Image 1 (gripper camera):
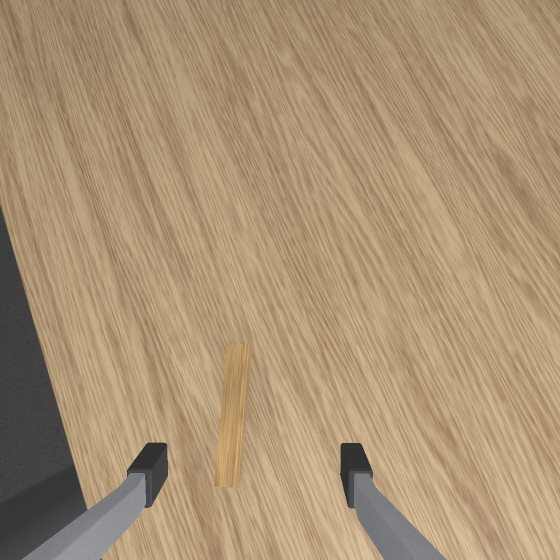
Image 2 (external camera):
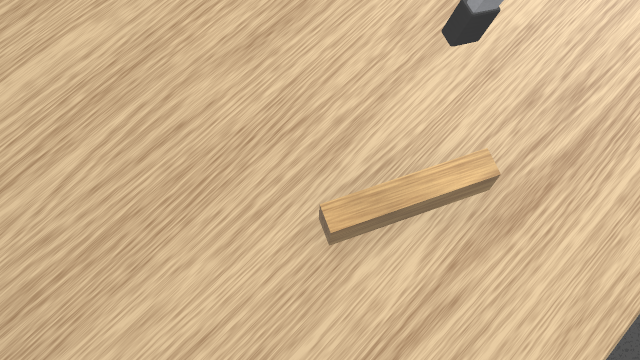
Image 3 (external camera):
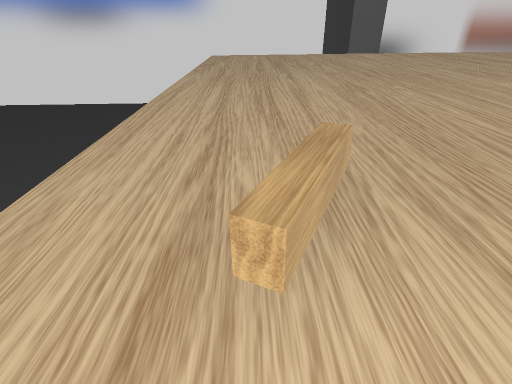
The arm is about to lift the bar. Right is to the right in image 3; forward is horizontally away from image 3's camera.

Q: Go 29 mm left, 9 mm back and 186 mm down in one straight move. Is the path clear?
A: Yes
